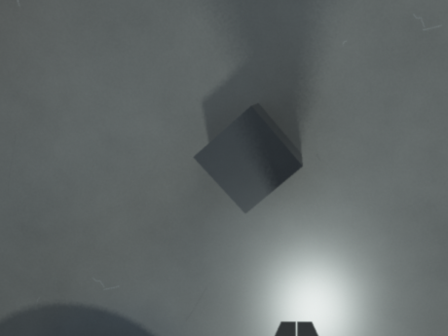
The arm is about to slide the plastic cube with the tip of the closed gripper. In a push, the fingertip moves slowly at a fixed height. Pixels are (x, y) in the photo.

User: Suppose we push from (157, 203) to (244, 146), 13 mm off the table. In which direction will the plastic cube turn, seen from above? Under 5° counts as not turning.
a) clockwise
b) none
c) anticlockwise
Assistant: a
